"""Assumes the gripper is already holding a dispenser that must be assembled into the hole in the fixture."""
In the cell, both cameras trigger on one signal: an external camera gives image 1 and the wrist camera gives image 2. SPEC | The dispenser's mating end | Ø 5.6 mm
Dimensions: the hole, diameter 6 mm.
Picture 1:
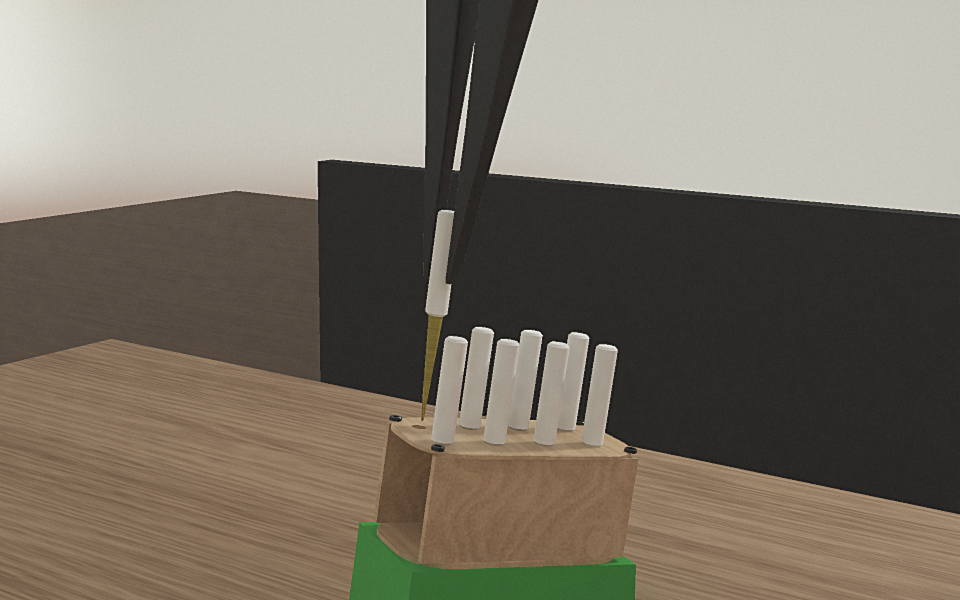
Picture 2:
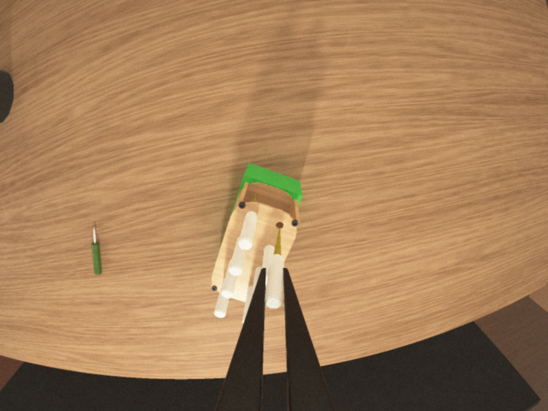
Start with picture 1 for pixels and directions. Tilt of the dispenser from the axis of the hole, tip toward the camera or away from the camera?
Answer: away
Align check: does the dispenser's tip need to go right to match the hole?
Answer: no
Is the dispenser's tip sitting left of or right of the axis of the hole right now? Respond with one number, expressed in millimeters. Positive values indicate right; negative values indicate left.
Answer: +1
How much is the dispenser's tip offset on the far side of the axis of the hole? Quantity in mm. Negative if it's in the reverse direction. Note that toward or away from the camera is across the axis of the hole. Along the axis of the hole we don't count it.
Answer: +1
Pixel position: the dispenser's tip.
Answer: [422, 420]
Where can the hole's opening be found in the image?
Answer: [418, 426]
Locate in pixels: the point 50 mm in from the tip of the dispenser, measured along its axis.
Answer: [438, 296]
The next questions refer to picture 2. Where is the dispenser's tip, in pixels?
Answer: [279, 228]
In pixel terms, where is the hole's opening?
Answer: [279, 225]
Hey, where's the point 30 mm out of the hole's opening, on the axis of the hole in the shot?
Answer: [279, 246]
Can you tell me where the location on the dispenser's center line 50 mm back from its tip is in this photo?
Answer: [276, 265]
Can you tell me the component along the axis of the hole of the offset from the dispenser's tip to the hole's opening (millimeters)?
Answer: 3 mm
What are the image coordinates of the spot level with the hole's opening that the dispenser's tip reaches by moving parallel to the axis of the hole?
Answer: [279, 227]
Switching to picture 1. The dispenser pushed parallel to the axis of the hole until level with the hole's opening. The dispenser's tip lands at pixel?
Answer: [421, 426]
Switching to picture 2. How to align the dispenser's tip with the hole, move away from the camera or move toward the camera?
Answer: toward
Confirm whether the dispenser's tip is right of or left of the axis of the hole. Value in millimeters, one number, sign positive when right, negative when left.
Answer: 0
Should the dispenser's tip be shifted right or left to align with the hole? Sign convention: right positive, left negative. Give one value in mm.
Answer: 0
